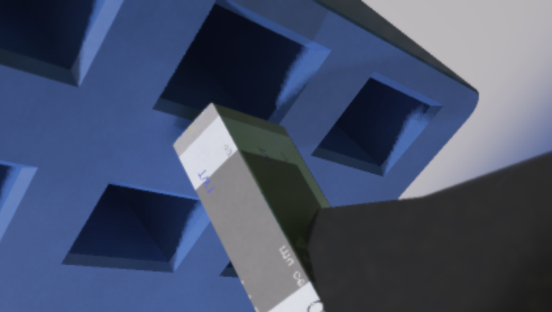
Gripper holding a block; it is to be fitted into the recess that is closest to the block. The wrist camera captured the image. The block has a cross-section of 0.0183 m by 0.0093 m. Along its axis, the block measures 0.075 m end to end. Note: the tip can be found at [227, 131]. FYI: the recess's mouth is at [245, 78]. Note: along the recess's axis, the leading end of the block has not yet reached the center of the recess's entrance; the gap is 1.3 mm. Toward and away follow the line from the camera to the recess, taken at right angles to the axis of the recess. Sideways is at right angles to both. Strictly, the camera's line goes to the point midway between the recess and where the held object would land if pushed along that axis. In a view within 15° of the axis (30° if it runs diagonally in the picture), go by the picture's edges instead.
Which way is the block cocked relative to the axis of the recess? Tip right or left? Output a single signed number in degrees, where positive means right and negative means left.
11
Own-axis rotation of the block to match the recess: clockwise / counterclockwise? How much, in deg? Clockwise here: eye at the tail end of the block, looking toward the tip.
counterclockwise, 1°
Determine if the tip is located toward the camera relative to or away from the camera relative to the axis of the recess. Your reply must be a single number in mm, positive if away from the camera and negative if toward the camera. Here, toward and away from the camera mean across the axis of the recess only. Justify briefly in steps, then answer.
Tip at [227, 131], recess at [245, 78]
Gap along the axis ≈ 1.3 mm
Pushed straight in, it lands at [223, 126]
Its miss has a component of 18.4 px away from the camera
Scale that way ≈ 4.14 px/mm
Offset = 18.4 / 4.14 = 4.4 mm
=> 4.4
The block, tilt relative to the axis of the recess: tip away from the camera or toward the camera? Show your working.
If it were straight, the block would be seen about 51° from end-on
It's seen about 58° from end-on
Its tail end leans 58 - 51 = 7° away from the camera, so its tip points toward the camera
=> toward
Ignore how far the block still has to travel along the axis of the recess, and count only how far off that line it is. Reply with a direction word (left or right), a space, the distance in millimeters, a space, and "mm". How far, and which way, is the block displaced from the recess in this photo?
left 7.4 mm
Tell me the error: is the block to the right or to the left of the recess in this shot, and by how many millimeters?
To the left, 7.4 millimeters
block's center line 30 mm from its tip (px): [313, 289]
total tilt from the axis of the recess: 13°
